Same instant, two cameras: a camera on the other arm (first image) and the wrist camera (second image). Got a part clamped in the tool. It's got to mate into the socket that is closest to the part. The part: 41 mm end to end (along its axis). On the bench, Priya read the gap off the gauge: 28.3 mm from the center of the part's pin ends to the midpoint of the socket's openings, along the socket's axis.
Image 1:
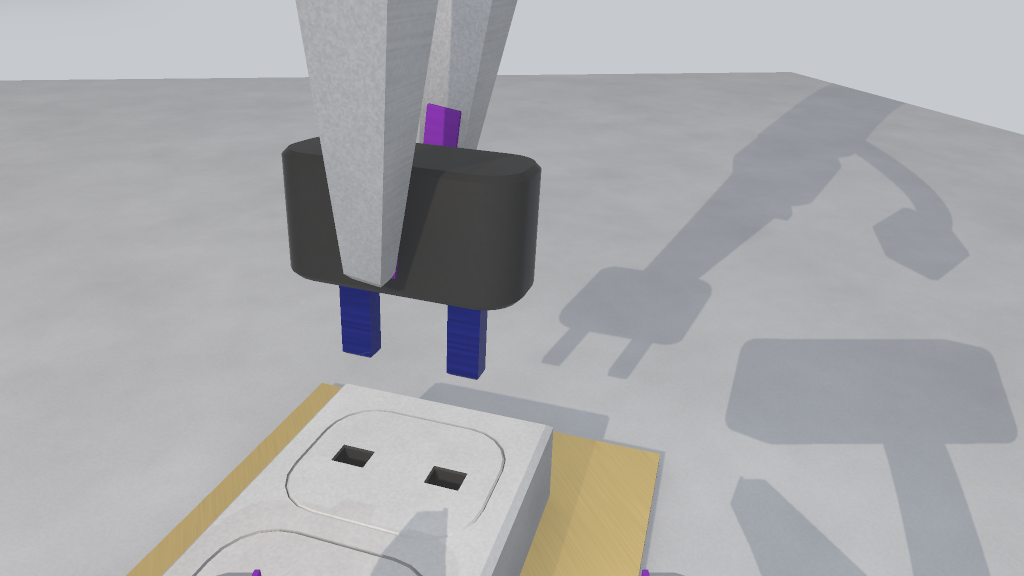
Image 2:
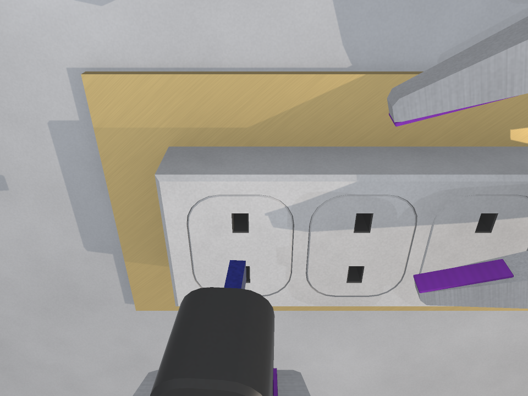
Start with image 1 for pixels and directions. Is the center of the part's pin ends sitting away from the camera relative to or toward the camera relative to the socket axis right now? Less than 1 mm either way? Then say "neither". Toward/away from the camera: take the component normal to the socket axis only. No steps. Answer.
Toward
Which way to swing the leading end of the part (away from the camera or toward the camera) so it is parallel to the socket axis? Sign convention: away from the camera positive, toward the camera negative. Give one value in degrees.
+3
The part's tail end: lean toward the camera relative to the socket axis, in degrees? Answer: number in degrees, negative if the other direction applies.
-3
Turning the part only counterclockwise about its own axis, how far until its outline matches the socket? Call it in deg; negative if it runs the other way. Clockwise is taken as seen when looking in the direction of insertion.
0
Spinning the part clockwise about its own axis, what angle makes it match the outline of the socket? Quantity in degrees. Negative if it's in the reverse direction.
0
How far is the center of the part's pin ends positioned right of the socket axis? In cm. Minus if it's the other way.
+0.42
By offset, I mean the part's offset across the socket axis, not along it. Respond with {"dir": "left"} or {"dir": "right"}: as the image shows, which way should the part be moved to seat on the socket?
{"dir": "left"}
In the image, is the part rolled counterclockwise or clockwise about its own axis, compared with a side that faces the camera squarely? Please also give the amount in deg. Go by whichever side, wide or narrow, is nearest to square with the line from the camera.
Clockwise, 25°
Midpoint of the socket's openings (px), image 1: (398, 466)
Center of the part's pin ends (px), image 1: (412, 362)
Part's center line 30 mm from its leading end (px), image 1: (411, 213)
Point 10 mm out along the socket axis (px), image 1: (395, 429)
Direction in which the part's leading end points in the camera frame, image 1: [-0.05, 0.92, 0.38]
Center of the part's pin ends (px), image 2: (239, 300)
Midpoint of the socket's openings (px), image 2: (241, 250)
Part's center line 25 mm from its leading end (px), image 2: (226, 383)
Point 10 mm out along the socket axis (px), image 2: (239, 269)
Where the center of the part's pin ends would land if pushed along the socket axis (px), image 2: (244, 237)
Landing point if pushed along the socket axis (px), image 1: (419, 475)
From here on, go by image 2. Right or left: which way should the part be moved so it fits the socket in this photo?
left
